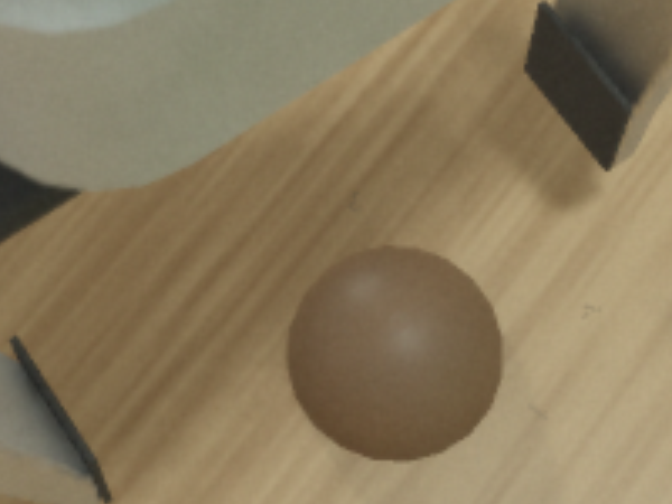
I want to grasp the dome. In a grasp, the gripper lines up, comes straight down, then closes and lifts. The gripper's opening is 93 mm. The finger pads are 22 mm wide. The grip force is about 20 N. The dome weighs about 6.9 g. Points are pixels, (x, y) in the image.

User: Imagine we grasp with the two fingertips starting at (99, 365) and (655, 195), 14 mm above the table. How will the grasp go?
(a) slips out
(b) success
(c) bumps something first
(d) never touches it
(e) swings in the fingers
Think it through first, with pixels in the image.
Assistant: Way in: clear.
The fingers overlap it by 4 mm from their tips.
They meet a corner or a slope.
That's too steep for friction to hold.
Answer: a
